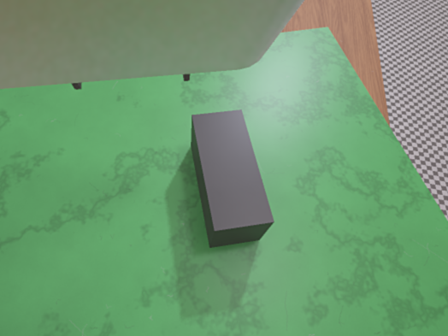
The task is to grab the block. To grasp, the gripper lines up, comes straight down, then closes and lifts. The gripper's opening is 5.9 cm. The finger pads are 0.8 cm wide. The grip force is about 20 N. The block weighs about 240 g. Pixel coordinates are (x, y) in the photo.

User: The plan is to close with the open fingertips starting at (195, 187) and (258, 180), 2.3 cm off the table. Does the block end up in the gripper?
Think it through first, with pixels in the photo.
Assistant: Way in: clear.
The fingers overlap it by 2.9 cm from their tips.
Width at the pads: 4.6 cm
Once gripped, the pads press on it head-on.
Weight: about 240 g
Center of mass: (225, 177), 0.4 cm horizontally from the middle of where it's gripped
The pads can hold that.
Answer: Yes
